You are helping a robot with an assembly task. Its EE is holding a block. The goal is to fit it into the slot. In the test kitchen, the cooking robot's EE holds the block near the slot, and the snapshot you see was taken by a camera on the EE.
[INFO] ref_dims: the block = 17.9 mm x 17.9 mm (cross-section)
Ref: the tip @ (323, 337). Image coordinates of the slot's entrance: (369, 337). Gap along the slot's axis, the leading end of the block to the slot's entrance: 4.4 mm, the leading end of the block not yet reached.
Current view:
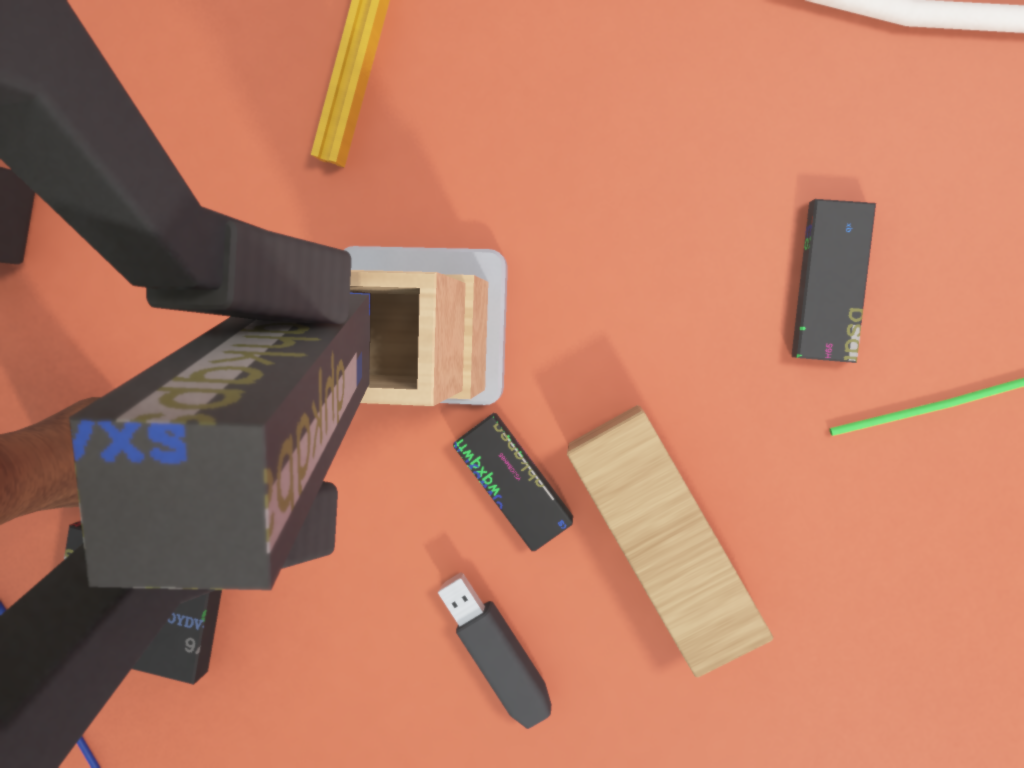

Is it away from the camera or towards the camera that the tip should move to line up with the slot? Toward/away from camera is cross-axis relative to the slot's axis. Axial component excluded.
towards
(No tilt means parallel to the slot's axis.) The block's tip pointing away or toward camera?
away
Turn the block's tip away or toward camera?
toward
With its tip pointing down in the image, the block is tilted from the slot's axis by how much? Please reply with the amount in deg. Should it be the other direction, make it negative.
-13
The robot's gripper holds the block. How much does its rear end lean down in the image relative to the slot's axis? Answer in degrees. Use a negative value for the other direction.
13
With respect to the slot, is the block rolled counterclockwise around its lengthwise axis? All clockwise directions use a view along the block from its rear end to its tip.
no
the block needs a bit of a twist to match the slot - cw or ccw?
ccw
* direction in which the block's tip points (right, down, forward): [-0.05, -0.28, 0.96]
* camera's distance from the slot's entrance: 14.8 cm
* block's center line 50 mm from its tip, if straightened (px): (182, 342)
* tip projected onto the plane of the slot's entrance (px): (331, 336)
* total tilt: 15°
